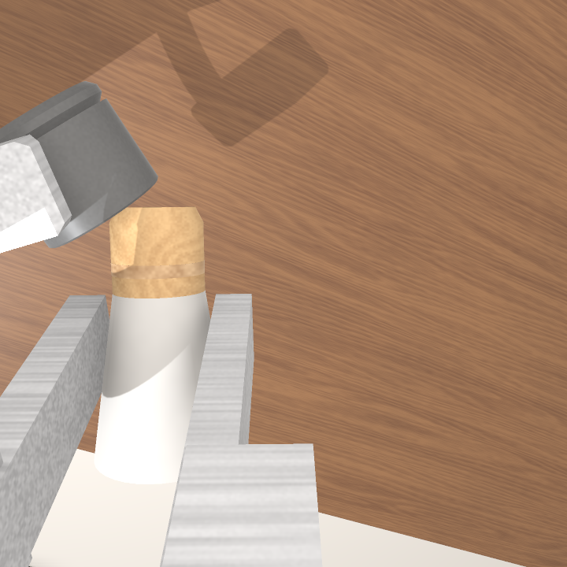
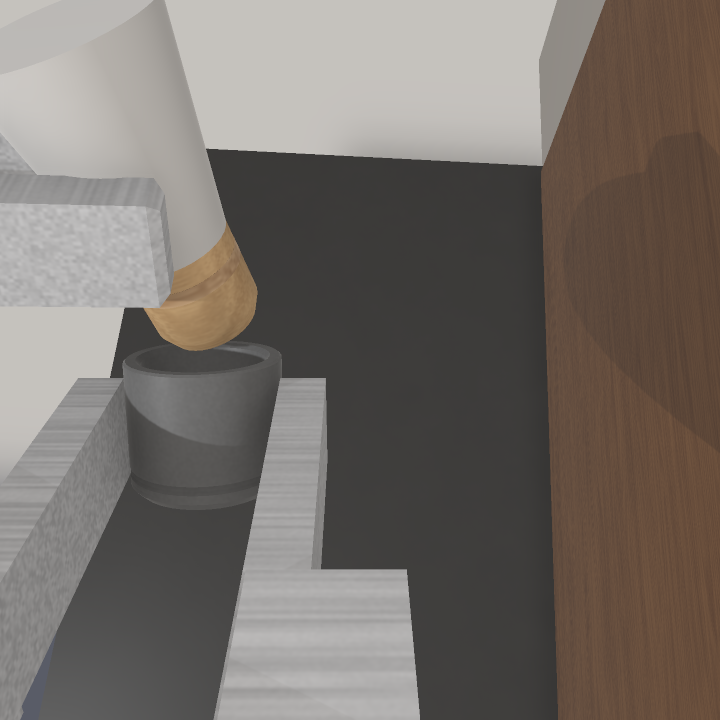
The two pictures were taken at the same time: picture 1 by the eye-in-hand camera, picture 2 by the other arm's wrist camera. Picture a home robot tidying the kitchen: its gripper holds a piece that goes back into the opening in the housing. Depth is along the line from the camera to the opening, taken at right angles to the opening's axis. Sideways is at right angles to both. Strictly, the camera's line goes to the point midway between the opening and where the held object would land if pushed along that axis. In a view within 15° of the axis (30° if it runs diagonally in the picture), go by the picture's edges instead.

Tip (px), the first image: (156, 207)
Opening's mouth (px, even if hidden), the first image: (104, 211)
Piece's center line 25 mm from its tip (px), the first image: (160, 319)
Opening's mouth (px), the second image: (203, 356)
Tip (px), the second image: (213, 319)
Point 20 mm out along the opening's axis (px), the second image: (198, 243)
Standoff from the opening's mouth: 4.8 mm
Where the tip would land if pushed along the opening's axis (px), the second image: (214, 344)
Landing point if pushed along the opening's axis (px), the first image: (143, 188)
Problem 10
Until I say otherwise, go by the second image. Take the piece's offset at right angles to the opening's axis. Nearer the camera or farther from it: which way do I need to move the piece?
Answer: Nearer the camera.
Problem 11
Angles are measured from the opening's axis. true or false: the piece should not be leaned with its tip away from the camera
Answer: true
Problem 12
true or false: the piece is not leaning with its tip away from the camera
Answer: false
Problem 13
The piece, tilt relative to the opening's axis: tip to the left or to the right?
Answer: Right
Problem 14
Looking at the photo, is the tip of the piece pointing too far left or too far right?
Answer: It's pointing too far right.
